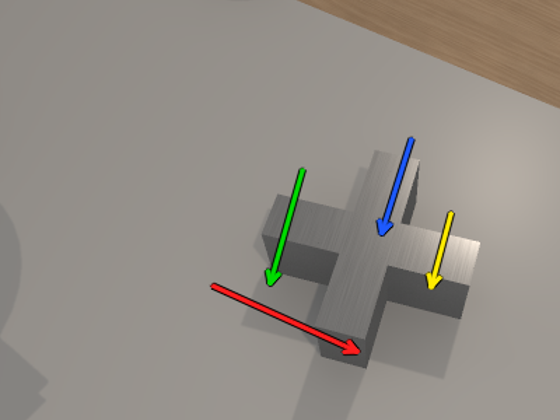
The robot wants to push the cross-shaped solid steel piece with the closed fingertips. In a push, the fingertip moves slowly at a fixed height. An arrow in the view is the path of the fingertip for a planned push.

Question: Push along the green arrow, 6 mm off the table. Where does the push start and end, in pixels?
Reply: From [302, 170] to [270, 283]

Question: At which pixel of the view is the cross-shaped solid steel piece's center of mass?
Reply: [370, 257]

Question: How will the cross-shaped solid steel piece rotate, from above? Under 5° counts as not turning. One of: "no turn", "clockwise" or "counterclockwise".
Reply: counterclockwise
